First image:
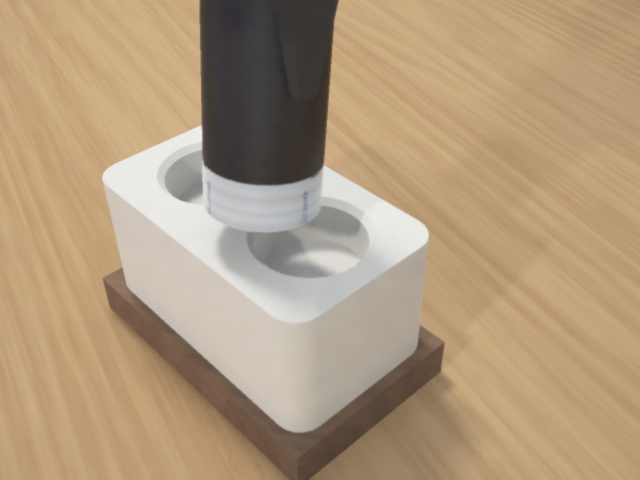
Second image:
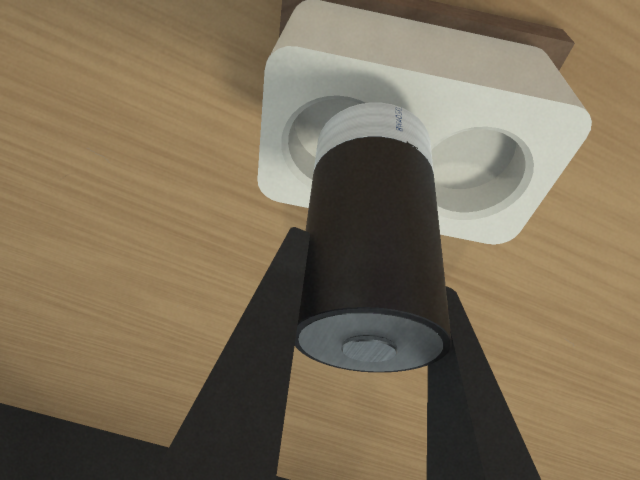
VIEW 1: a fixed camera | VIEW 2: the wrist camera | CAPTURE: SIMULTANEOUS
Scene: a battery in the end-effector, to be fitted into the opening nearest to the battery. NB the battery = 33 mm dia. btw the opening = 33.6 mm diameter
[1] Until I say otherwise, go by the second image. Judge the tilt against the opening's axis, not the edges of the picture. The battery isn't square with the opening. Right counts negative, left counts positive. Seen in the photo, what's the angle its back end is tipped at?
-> -2°
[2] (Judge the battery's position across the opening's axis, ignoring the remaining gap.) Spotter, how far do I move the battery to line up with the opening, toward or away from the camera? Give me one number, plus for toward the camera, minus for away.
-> -8.2 mm
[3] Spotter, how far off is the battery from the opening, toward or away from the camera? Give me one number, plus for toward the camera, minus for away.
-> +8.2 mm
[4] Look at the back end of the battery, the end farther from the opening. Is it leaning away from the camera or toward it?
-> Away
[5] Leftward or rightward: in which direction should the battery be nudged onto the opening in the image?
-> Leftward
